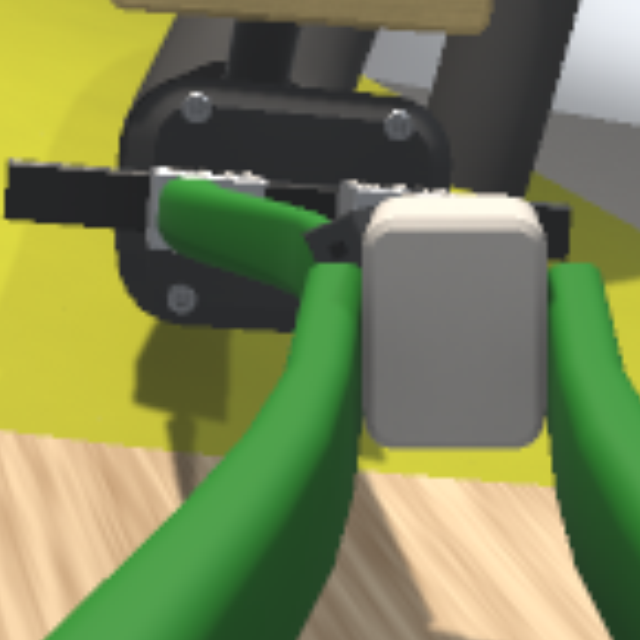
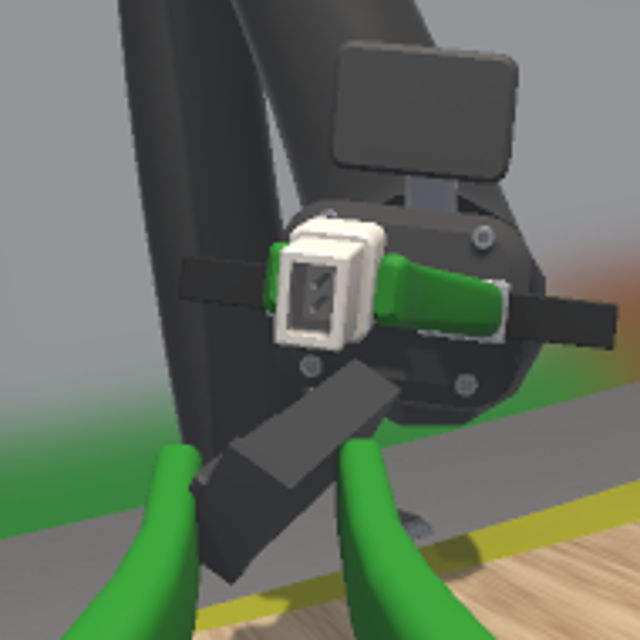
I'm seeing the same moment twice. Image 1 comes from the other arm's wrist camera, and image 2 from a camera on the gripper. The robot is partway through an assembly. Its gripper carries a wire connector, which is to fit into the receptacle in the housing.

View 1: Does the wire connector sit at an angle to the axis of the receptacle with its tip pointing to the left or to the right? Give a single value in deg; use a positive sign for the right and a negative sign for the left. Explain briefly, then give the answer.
Tip at (344, 263)
10 mm back along its center line: (369, 255)
If it were straight, that would be at (350, 248)
The difference has a component of 18.3 px to the right
At about 9.59 px/mm, that's 18.3 / 9.59 = 1.9 mm
Its tail end leans asin(1.9 / 10) = 11° that way, so its tip points to the left
=> -11

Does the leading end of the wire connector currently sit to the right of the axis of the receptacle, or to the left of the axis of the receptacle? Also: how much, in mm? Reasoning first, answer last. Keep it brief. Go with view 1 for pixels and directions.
Tip at (344, 263), receptacle at (454, 270)
Gap along the axis ≈ 31.1 mm
Pushed straight in, it lands at (318, 327)
Its miss has a component of 136.8 px to the left
Scale that way ≈ 12.66 px/mm
Offset = 136.8 / 12.66 = 10.8 mm
=> 10.8 mm left

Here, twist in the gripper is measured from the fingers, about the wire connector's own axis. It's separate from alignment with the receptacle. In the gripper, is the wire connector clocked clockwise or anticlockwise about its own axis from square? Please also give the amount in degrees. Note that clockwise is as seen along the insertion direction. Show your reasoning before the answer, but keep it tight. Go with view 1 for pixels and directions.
Across its tip, its midline runs from (325, 222) to (363, 305)
Square in the fingers, that would run from (348, 218) to (340, 308)
So it's rolled about 30° clockwise
=> 30° clockwise

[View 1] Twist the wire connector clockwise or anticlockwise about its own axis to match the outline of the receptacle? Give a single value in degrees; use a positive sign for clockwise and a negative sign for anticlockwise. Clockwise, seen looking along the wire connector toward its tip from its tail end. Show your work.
Across its tip, its midline runs from (325, 222) to (363, 305)
Matched to the receptacle, that would run from (344, 218) to (344, 308)
So it's rolled about 25° clockwise
=> -25

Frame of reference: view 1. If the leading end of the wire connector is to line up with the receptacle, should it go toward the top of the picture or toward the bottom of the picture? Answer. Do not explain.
up

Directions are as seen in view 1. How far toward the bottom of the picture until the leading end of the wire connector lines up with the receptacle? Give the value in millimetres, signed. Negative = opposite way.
-4.7
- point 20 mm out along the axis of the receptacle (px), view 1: (454, 233)
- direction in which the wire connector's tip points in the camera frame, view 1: [-0.19, -0.04, -0.98]
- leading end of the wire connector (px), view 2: (357, 408)
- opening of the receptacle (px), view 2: (310, 300)
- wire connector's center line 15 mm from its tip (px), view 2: (301, 456)
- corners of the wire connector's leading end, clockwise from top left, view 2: (356, 357), (402, 388), (359, 458), (314, 428)
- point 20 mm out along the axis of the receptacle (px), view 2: (278, 329)
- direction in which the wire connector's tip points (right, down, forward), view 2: [0.40, -0.21, 0.89]
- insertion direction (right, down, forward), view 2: [0.21, -0.17, 0.96]
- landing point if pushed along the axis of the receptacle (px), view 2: (393, 347)
